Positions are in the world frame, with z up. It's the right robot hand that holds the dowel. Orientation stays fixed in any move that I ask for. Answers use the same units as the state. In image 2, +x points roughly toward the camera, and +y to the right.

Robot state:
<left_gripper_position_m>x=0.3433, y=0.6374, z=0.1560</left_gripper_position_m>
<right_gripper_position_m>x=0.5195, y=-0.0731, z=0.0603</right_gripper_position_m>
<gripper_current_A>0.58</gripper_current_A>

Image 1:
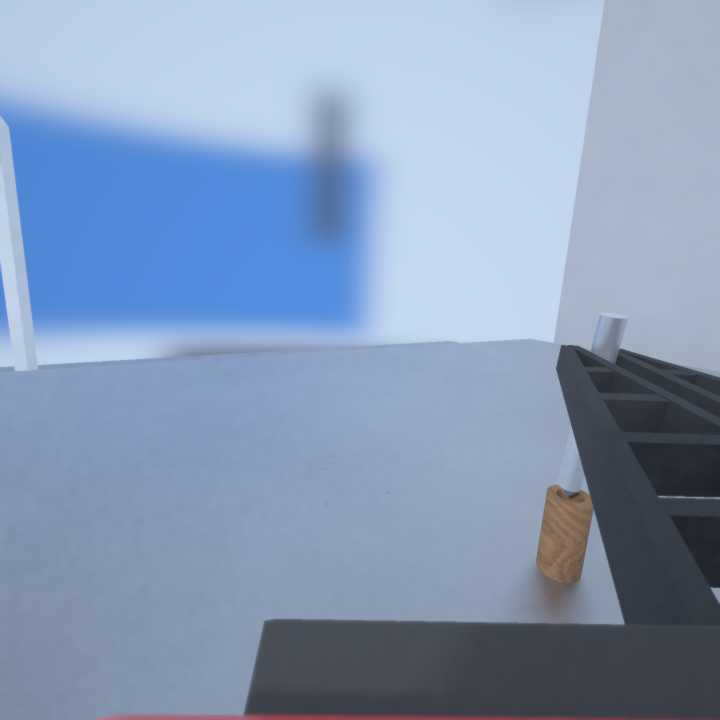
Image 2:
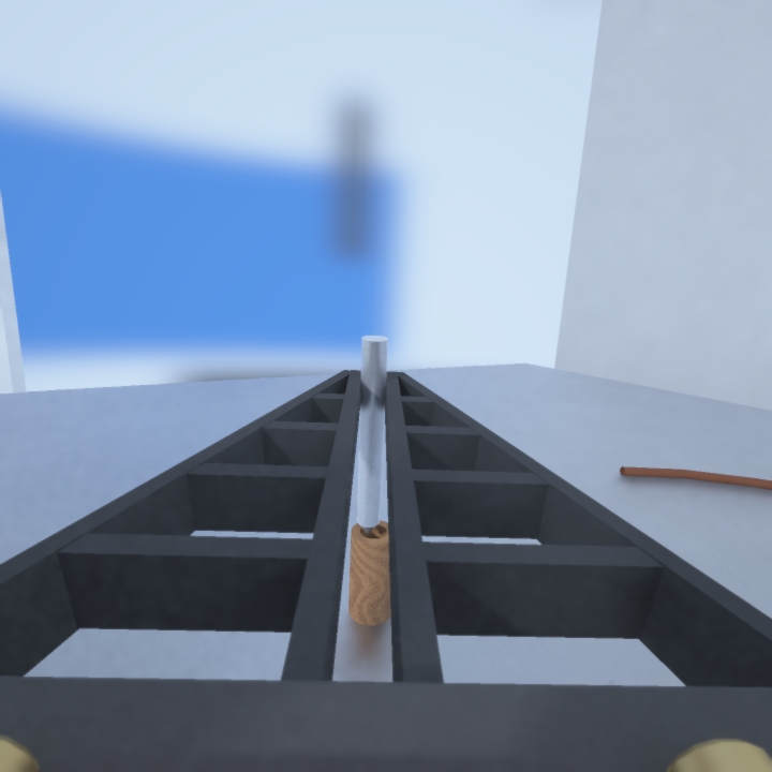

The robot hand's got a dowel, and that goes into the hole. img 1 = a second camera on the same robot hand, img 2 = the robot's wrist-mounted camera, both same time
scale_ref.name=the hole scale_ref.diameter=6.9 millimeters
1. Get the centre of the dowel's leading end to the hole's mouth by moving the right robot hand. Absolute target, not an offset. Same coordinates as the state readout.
x=0.5190, y=-0.0716, z=0.0601
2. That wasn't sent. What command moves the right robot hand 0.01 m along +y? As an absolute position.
x=0.5195, y=-0.0631, z=0.0603
